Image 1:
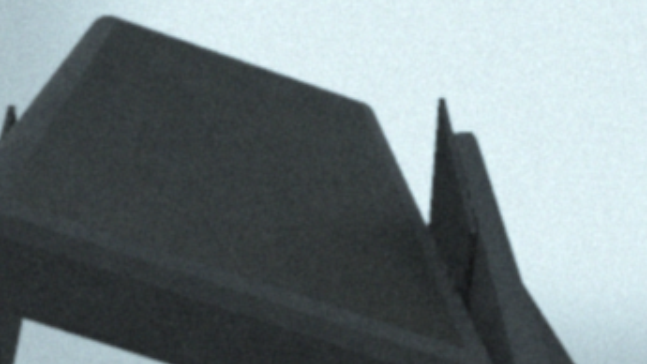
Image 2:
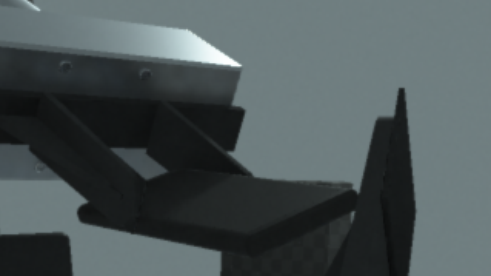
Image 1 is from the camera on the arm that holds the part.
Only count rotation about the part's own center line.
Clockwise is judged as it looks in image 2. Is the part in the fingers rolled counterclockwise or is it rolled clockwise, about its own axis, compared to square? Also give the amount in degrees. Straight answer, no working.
Counterclockwise, 20°
